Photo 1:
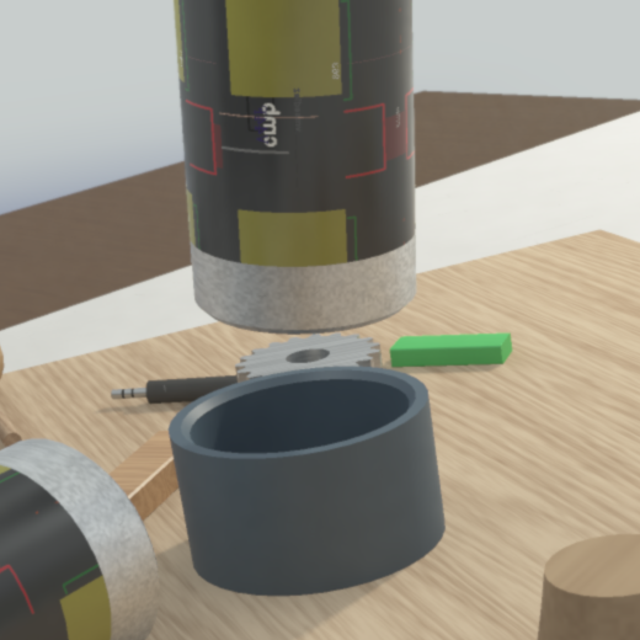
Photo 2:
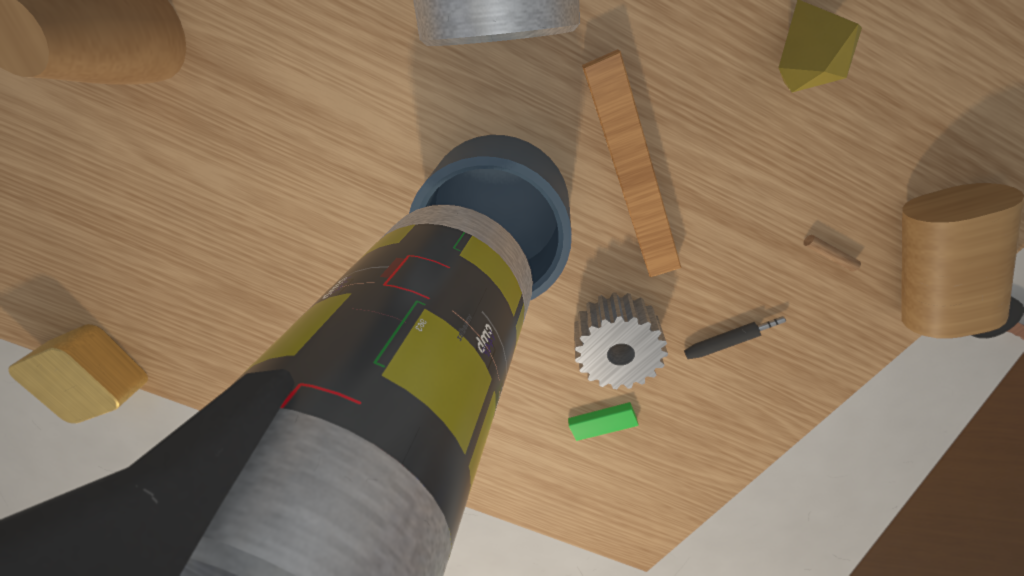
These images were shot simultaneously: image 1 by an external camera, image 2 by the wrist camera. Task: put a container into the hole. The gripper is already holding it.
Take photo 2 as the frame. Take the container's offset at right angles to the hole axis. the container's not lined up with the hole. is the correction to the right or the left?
to the right
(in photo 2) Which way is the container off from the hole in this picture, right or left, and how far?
Left, 7.3 mm
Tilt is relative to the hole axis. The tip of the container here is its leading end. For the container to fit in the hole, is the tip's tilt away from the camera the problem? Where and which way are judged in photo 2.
No
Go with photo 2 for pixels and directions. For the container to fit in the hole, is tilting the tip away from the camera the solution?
Yes
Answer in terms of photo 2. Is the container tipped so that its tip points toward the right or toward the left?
Its tip points toward the right.
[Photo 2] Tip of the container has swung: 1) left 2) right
2
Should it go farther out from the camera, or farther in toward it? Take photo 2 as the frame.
Farther in toward the camera, 3.6 mm.
